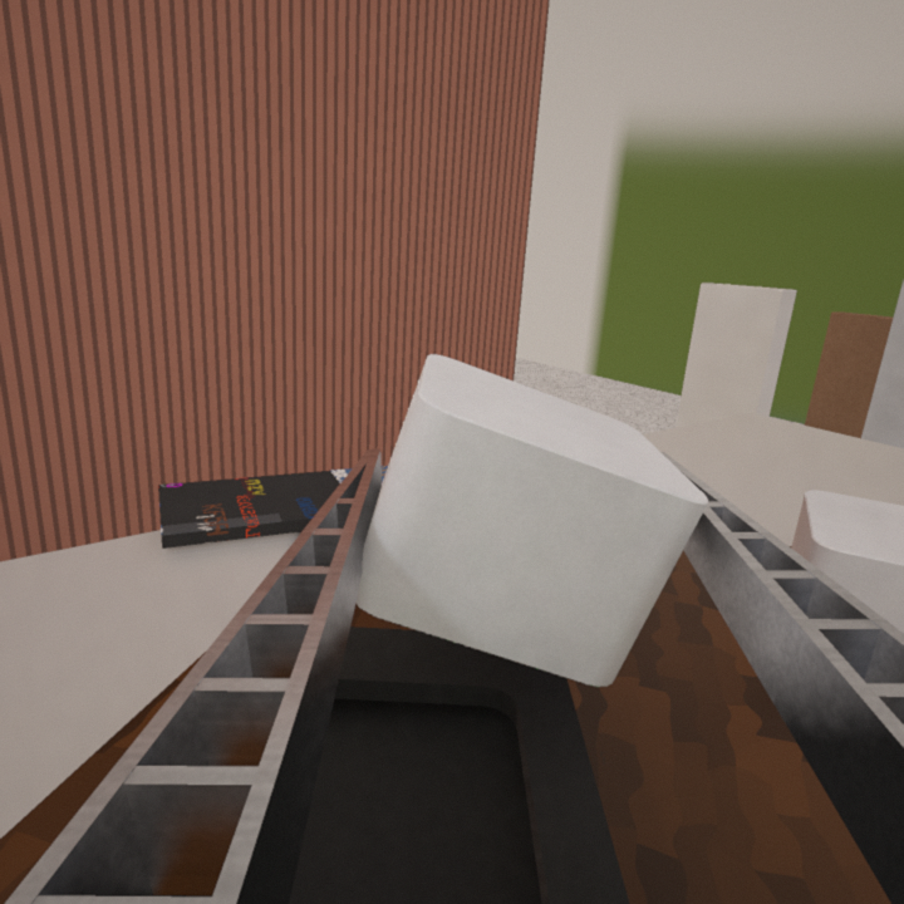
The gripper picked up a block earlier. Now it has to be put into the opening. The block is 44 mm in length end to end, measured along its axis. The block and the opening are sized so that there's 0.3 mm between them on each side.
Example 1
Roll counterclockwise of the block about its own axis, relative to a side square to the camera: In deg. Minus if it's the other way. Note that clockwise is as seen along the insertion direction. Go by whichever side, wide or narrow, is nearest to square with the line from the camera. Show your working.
Across its lower end, its midline runs from [363, 540] to [591, 616]
Square to the camera, that would run from [370, 529] to [594, 631]
So it's rolled about 13° counterclockwise
=> 13

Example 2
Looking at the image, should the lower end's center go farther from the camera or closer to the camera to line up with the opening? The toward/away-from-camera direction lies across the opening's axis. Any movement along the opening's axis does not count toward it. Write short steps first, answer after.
Lower end at [479, 579], opening at [377, 781]
Gap along the axis ≈ 23.3 mm
Pushed straight in, it lands at [472, 661]
Its miss has a component of 123.9 px farther from the camera
Scale that way ≈ 3.1 px/mm
Offset = 123.9 / 3.1 = 40.0 mm
=> Closer

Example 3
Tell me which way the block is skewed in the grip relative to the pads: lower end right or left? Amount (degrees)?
20° left

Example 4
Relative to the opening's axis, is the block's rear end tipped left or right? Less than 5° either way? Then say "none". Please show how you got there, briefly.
Lower end at [479, 579]
30 mm back along its center line: [526, 470]
If it were straight, that would be at [489, 462]
The difference has a component of 37.3 px right
At about 4.35 px/mm, that's 37.3 / 4.35 = 8.6 mm
Its rear end leans asin(8.6 / 30) = 17° that way, so its lower end points left
=> Right

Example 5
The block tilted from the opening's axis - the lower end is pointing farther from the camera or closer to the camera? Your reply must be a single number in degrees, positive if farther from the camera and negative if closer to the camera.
0

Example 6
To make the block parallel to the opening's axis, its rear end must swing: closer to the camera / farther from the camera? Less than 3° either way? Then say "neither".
neither
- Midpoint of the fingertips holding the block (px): [515, 468]
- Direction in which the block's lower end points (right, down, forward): [-0.35, 0.89, 0.28]
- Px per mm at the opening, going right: 5.2
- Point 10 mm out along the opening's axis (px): [378, 739]
